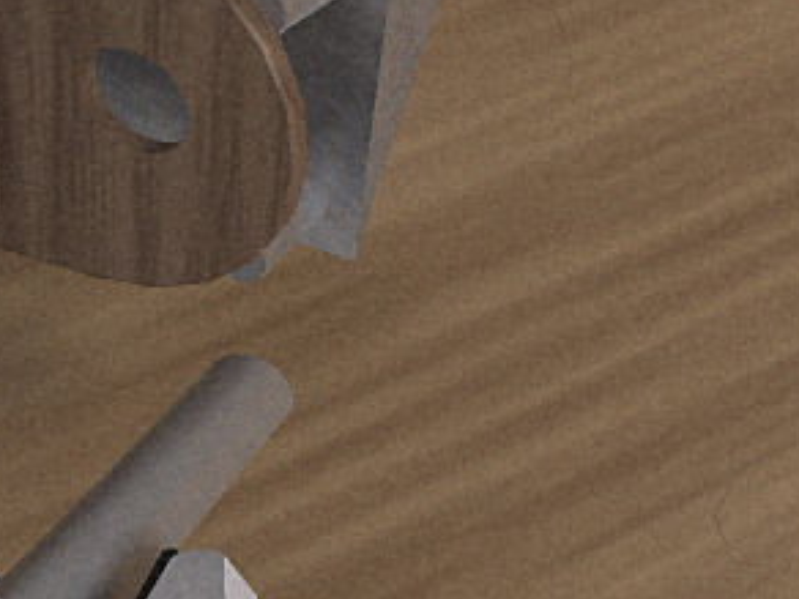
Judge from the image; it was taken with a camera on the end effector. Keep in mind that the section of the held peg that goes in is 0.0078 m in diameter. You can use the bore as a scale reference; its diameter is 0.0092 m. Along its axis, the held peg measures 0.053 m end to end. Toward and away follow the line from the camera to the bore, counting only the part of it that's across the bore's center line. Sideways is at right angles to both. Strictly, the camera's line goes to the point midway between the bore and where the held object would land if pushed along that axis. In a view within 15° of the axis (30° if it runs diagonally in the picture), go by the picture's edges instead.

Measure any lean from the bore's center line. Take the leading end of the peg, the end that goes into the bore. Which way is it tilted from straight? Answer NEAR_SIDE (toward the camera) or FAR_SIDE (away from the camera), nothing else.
NEAR_SIDE

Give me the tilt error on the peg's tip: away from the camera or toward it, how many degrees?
Toward the camera, 2.4°
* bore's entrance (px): [133, 102]
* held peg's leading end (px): [251, 388]
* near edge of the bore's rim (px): [164, 71]
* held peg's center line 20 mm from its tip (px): [141, 511]
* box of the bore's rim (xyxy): [77, 47, 188, 153]
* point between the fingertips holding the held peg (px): [88, 570]
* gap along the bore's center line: 8.9 mm
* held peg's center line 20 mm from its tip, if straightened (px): [152, 510]
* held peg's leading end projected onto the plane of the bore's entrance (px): [287, 345]
